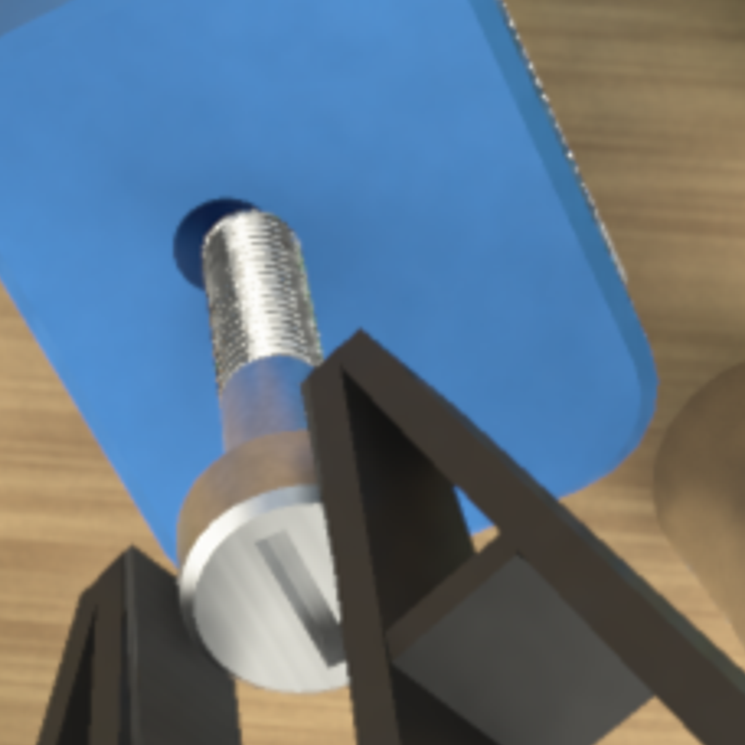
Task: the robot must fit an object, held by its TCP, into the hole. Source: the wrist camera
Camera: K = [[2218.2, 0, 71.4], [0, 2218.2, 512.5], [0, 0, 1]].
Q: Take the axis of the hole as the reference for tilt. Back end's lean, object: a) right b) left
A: a
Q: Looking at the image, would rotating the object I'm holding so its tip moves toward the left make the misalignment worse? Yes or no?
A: Yes
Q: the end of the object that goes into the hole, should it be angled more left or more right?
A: right
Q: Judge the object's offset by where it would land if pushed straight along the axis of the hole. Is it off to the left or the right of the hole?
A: right
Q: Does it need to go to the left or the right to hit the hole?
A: left
